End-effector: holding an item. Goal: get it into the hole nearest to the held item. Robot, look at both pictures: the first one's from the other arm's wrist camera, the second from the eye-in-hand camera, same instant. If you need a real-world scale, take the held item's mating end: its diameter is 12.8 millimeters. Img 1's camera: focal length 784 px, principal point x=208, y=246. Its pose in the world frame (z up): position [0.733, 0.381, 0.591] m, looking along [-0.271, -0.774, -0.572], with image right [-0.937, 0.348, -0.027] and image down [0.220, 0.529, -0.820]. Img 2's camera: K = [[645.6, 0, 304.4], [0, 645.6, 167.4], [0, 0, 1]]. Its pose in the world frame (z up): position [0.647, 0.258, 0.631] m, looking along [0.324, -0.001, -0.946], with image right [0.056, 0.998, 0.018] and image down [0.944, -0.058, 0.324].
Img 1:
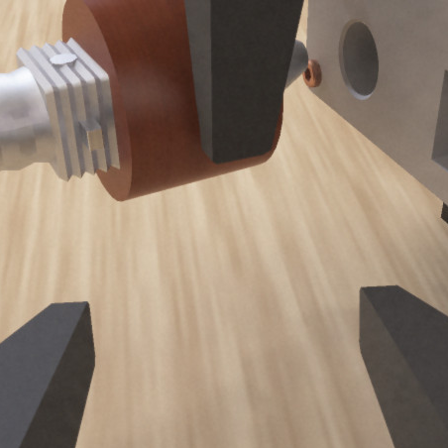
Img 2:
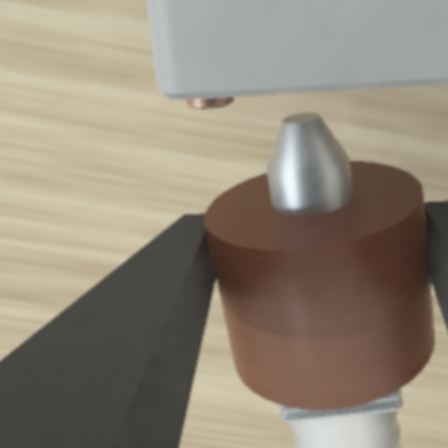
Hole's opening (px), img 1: x=357, y=59
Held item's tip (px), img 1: x=300, y=56
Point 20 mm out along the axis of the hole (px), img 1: x=255, y=77
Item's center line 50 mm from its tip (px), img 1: x=32, y=115
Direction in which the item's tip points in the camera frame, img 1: [0.91, -0.27, 0.33]
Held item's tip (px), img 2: x=301, y=117
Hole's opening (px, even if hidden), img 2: x=334, y=56
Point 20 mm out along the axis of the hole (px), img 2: x=339, y=185
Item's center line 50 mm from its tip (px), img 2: x=340, y=390
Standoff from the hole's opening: 8.8 mm
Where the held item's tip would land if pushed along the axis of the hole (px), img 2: x=297, y=59
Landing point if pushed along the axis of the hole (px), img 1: x=343, y=48
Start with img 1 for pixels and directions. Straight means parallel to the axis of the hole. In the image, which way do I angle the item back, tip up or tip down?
Tip down
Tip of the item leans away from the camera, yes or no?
Yes
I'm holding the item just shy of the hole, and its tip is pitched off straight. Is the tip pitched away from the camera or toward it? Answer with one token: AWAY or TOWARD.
AWAY
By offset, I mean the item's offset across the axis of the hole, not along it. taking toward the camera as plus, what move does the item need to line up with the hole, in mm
+4.8 mm
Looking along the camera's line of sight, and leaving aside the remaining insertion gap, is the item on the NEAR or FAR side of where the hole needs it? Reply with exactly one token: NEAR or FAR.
FAR
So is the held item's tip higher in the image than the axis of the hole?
Yes
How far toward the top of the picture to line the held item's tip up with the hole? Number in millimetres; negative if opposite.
-2.4
